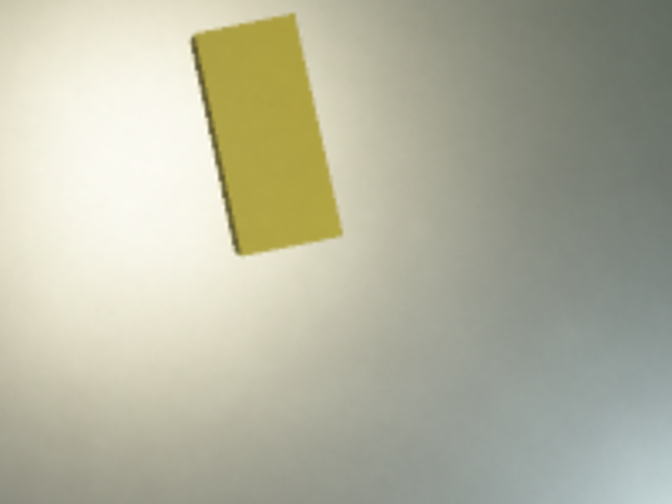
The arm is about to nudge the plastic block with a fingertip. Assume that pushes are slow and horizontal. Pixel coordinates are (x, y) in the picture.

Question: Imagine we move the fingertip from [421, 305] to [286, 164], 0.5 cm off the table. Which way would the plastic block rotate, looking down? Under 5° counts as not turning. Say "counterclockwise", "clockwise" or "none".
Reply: clockwise
